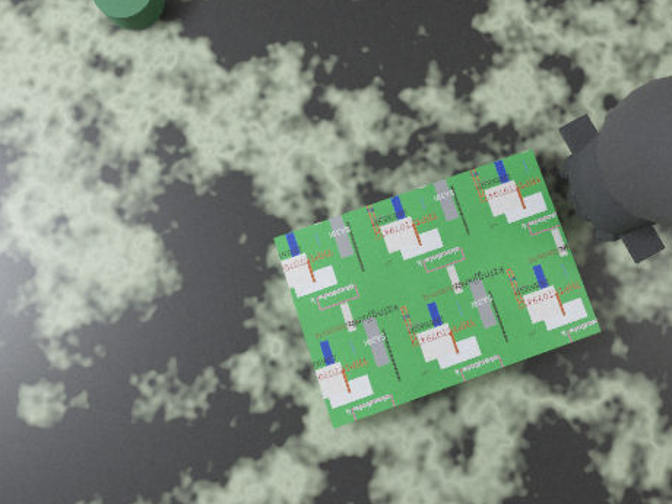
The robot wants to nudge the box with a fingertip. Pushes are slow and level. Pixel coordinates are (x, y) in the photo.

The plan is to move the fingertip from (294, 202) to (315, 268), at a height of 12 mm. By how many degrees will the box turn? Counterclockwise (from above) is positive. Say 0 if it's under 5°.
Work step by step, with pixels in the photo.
In the photo, it goes mostly down.
The center of mass is at (435, 284).
The push's line passes left of the center of mass.
Pushing down, left of the center of mass, turns it counterclockwise.
Answer: 16
